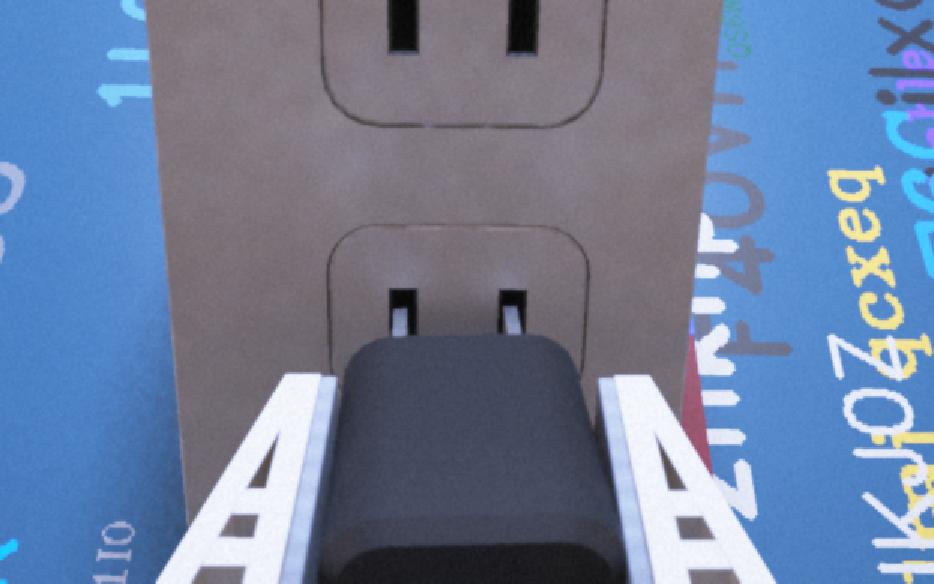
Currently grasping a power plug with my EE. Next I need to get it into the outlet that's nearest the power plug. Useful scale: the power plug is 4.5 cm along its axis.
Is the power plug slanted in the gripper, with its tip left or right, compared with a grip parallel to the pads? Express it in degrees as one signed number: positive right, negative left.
-2.7

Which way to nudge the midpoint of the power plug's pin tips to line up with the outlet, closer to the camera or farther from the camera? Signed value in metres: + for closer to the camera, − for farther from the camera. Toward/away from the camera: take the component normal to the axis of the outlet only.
0.0012

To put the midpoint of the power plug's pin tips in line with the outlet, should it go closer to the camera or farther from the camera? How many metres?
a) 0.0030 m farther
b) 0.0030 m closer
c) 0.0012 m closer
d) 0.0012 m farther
c

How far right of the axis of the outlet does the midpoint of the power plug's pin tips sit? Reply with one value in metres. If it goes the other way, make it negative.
-0.0003

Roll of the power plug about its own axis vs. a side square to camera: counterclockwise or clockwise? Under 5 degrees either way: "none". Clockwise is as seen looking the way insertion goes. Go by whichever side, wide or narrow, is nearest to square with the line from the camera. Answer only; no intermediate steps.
none

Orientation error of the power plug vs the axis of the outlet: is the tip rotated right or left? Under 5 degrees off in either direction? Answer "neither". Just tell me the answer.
neither

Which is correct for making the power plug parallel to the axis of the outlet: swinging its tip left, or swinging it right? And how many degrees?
1.4 degrees right
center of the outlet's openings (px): (457, 320)
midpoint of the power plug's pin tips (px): (455, 330)
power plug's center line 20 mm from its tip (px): (461, 430)
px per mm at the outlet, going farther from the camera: 7.6
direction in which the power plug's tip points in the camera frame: [-0.04, -0.32, 0.95]

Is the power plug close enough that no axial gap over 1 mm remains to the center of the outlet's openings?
yes
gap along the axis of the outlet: 0.0003 m
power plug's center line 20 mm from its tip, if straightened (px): (457, 431)
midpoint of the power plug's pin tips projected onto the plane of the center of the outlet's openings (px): (455, 329)
